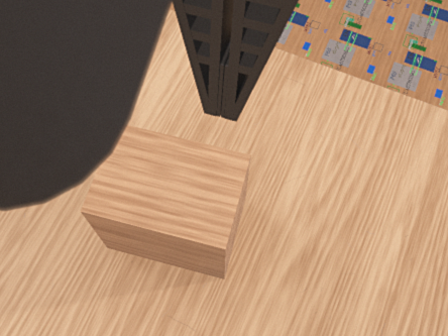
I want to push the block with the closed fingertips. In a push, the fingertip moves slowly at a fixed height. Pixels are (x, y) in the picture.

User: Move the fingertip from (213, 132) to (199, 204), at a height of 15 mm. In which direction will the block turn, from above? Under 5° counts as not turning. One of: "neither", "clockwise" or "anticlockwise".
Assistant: clockwise

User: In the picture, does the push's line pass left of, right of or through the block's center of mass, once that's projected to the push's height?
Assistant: Right of it

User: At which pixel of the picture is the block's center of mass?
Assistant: (173, 205)

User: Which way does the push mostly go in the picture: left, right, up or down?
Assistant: down
